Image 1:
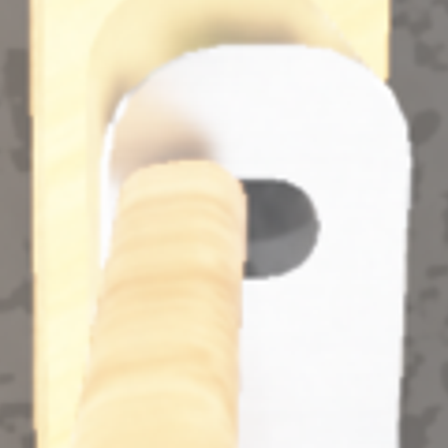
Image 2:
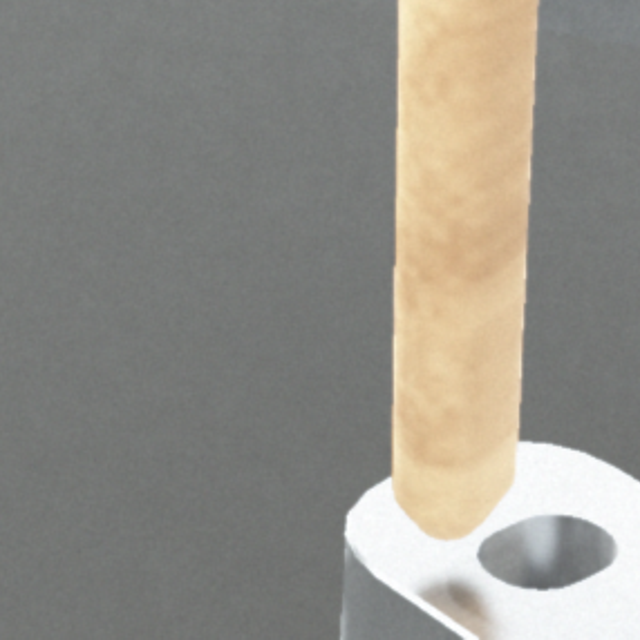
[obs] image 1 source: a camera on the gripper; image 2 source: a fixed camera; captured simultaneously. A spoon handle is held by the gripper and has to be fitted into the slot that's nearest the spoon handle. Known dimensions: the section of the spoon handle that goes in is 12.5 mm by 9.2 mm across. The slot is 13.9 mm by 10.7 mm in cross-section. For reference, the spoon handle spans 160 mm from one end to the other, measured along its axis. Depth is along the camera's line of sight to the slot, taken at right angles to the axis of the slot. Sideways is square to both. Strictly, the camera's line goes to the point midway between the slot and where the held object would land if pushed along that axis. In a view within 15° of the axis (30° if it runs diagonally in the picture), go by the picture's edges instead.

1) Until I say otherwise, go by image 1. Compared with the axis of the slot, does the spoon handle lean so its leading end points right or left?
right

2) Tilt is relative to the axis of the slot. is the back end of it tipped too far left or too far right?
left

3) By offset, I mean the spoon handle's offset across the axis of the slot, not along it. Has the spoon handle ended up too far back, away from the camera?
No

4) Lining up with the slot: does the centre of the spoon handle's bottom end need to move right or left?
right

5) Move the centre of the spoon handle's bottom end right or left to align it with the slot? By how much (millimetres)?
right, 5.3 mm

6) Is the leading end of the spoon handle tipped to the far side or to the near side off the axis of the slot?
near side

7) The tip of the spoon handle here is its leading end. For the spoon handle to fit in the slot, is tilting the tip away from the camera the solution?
Yes

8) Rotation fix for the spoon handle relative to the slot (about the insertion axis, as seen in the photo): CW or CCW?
CW

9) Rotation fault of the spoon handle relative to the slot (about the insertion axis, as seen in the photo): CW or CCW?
CCW
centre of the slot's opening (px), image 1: [251, 228]
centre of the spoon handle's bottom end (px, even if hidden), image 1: [181, 192]
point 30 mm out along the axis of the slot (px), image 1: [292, 331]
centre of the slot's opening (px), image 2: [547, 551]
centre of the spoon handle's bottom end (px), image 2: [453, 515]
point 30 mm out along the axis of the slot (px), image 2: [571, 264]
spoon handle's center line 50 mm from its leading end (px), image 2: [467, 54]
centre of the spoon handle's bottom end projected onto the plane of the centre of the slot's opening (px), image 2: [450, 553]
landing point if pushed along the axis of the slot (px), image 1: [178, 180]

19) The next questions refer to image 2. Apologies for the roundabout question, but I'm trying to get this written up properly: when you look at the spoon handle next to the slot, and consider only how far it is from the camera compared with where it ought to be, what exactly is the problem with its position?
It's too close to the camera

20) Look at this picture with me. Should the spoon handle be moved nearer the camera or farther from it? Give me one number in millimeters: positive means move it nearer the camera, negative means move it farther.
-1.7 mm
